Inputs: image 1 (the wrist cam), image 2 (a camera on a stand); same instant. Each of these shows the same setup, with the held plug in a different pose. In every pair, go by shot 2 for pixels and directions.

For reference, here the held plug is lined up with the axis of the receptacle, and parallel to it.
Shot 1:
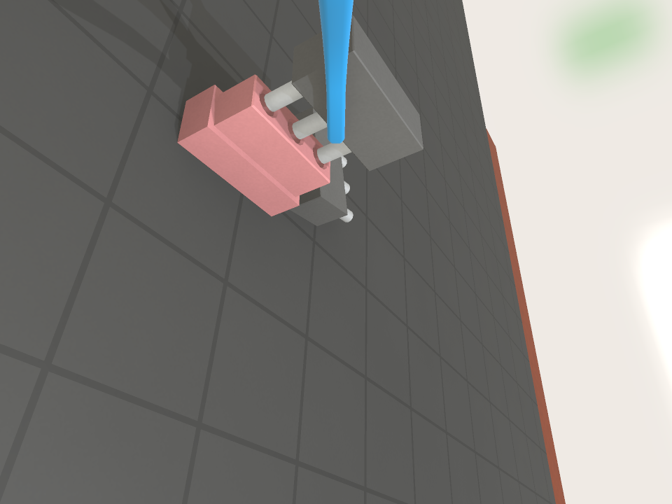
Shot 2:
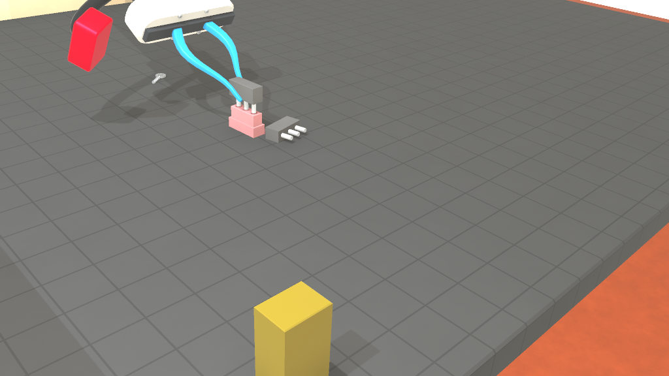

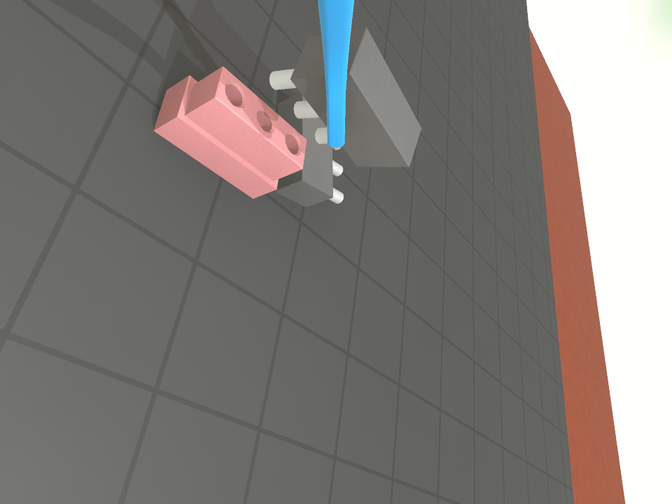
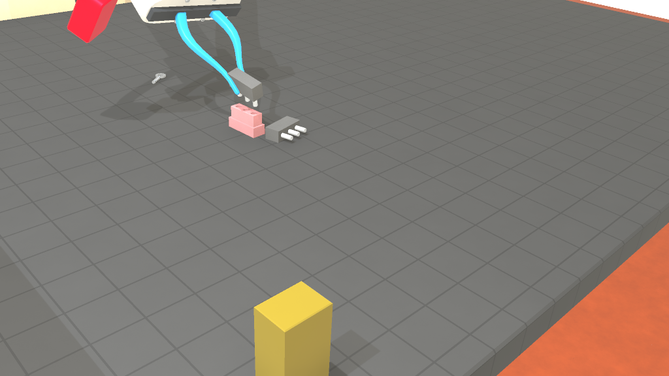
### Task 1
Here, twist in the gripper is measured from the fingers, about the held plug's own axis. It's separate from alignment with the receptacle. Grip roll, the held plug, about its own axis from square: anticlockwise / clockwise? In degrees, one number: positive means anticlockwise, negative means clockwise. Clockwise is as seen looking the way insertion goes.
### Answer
2
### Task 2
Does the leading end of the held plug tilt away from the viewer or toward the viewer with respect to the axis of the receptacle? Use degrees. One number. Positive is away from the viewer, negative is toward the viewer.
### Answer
18
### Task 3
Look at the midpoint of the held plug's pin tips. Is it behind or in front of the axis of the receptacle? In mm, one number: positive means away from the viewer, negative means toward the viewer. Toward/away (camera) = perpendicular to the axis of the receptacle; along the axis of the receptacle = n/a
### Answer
-1.4
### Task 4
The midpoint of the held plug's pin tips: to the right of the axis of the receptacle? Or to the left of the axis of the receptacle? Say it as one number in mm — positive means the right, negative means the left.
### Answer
1.7
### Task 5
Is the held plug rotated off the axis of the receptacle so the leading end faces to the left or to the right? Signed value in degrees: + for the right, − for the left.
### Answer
5

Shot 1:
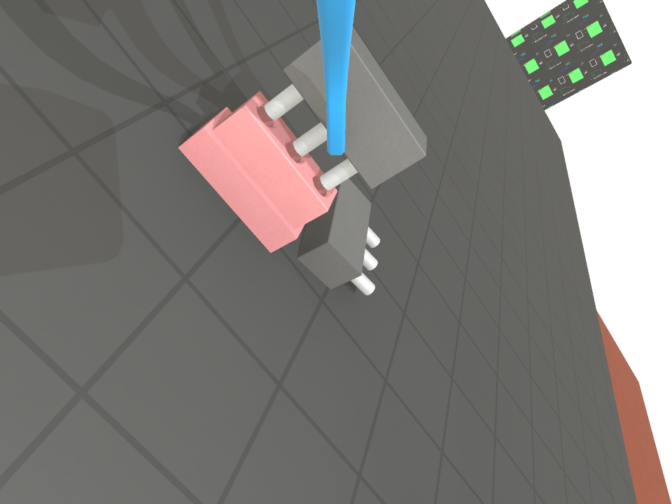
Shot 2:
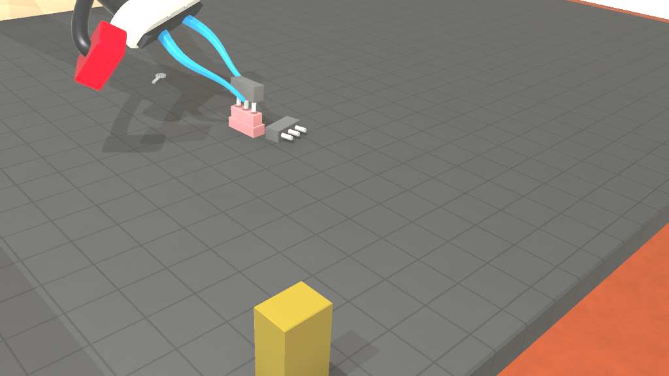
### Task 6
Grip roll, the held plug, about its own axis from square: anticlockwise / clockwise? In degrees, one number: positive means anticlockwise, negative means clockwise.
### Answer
-27
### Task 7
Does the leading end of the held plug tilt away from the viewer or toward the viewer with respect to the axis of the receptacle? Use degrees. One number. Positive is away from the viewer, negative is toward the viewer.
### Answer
-4
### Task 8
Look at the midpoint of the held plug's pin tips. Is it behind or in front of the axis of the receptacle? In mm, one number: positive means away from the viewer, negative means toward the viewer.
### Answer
0.0
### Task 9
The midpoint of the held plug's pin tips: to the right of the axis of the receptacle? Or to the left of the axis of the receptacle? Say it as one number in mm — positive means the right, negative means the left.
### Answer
-0.1
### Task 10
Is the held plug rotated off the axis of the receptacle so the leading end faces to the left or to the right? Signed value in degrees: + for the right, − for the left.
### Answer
-4

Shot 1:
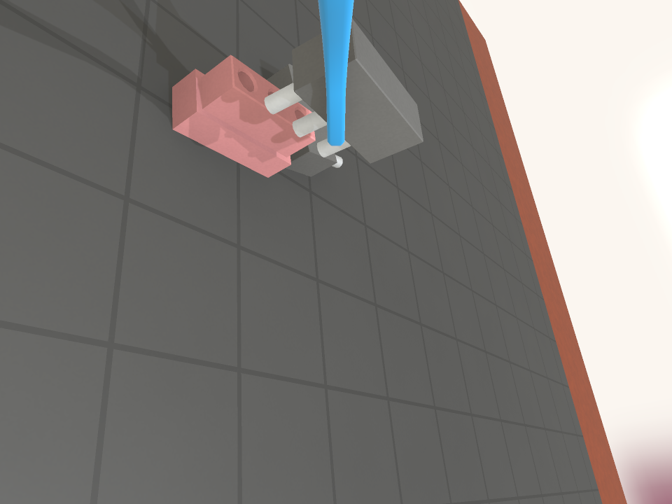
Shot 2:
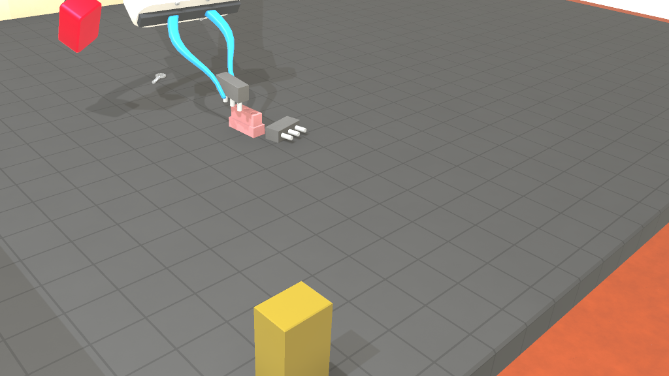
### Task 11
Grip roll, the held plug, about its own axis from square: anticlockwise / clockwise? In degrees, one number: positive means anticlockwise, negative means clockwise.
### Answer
8
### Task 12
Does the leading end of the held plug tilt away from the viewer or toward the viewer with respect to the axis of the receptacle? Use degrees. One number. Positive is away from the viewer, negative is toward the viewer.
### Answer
5
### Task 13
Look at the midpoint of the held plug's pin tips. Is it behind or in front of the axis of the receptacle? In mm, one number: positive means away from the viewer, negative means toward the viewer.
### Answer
-8.6
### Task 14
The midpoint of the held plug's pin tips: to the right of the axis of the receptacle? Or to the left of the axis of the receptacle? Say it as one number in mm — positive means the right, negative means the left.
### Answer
-14.0
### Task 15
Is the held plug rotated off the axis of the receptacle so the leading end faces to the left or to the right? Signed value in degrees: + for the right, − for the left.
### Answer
-2

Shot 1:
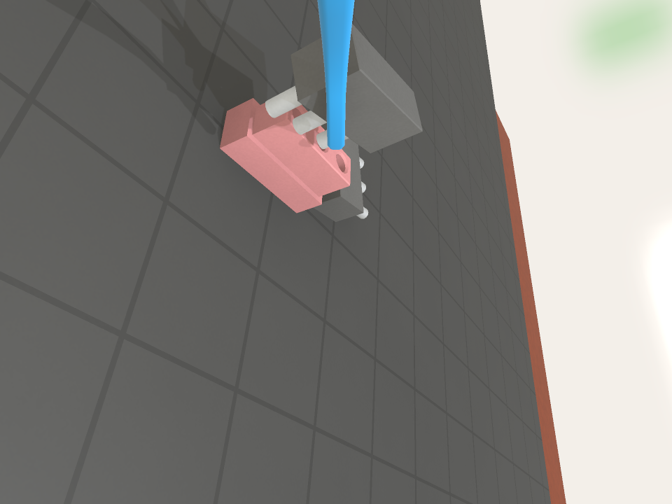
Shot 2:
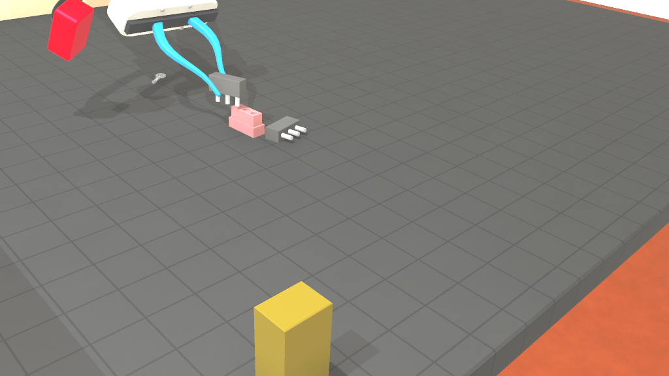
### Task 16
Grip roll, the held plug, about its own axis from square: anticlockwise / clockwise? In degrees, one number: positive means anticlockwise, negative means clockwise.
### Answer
17
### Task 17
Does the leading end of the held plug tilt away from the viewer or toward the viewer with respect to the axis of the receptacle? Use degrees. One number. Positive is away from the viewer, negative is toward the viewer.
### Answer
-2
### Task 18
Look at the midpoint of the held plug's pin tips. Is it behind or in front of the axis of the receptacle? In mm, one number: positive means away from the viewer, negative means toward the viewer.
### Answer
7.0
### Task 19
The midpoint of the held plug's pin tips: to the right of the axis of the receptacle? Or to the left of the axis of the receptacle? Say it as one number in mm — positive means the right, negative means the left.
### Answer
-19.0
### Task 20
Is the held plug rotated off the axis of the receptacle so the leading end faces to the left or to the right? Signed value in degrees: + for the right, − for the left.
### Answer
-2
